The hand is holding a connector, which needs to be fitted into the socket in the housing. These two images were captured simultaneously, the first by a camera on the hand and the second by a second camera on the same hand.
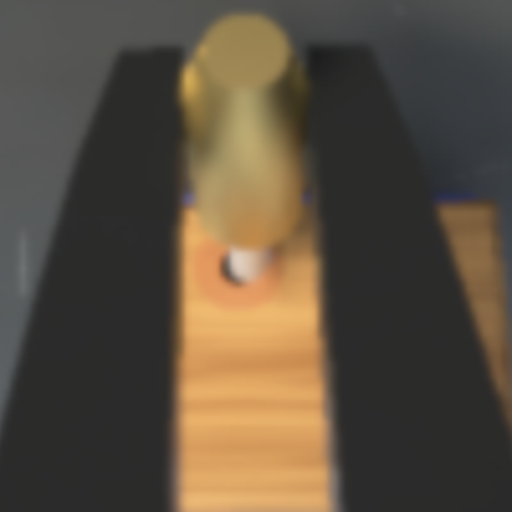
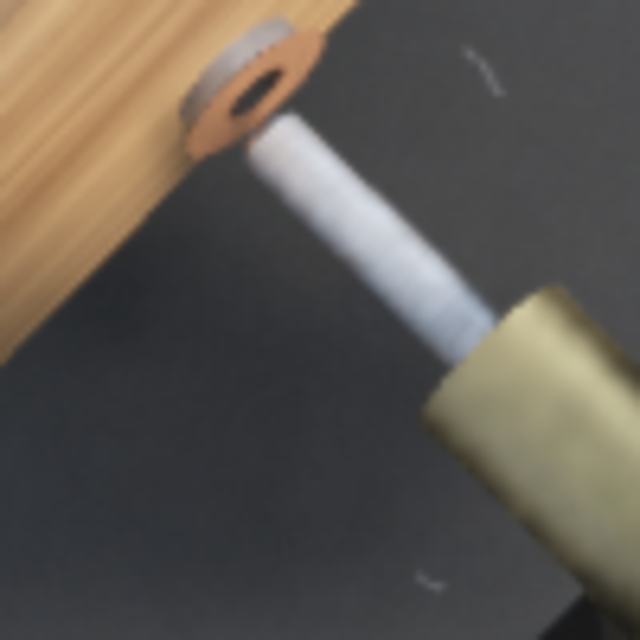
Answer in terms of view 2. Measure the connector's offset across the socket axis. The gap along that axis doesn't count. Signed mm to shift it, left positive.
-1.2 mm

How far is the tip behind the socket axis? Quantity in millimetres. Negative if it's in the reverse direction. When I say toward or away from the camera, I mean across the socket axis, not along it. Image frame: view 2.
-0.3
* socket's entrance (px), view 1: (238,267)
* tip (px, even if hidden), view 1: (249,265)
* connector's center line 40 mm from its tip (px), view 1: (245,96)
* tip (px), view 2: (263,132)
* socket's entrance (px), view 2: (255,92)
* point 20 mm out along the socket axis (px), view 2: (493,349)
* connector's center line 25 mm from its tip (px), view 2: (579,445)
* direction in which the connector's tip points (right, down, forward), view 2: [-0.69, -0.69, 0.20]
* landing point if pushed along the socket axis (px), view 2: (238,105)
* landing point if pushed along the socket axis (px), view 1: (248,272)
